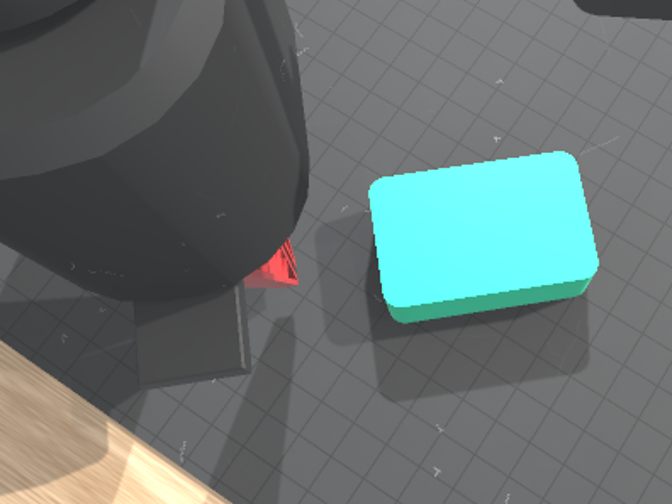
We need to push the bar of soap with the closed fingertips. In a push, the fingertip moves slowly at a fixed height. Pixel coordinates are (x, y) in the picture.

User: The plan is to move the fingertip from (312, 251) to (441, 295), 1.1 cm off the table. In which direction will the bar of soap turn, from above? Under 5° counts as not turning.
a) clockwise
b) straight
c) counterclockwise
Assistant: c
